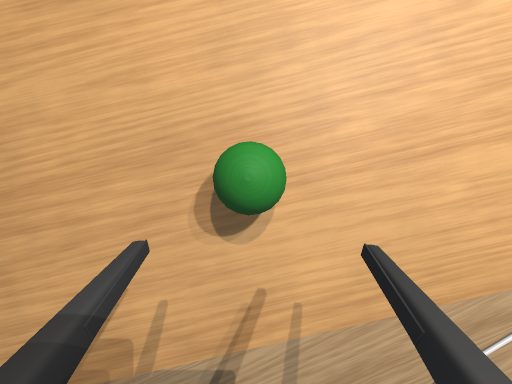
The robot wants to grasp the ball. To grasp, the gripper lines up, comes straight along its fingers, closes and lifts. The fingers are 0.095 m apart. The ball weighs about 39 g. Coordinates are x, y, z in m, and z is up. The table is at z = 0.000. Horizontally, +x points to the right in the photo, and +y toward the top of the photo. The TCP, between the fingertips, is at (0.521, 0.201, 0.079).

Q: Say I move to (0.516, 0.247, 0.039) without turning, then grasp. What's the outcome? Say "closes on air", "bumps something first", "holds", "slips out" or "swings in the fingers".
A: slips out

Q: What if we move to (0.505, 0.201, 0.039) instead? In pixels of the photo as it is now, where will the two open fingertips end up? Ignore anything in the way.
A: (153, 228) and (305, 231)

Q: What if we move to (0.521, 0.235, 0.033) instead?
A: (182, 174) and (328, 176)
